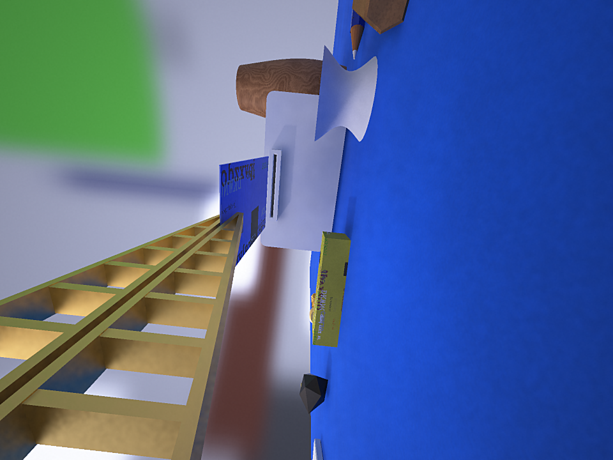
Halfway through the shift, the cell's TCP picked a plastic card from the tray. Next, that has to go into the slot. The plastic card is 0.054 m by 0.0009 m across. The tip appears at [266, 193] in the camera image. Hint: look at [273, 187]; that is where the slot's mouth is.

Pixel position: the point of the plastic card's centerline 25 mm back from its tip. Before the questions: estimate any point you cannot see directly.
[257, 200]

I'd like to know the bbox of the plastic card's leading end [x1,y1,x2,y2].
[264, 158, 268, 225]

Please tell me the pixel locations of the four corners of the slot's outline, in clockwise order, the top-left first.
[273, 154], [276, 154], [272, 217], [270, 217]

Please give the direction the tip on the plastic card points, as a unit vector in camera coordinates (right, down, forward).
[0.09, -0.31, 0.95]

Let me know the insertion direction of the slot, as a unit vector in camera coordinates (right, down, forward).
[0.04, -0.31, 0.95]

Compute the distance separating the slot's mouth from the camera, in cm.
22.3 cm

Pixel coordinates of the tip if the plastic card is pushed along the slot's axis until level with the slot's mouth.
[273, 186]

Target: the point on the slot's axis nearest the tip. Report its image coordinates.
[266, 193]

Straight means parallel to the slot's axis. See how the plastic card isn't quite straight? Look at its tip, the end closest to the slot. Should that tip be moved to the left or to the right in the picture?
Left

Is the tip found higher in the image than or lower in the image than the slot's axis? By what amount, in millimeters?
Higher, 0.5 mm

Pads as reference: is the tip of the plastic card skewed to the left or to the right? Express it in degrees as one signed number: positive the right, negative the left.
2.6
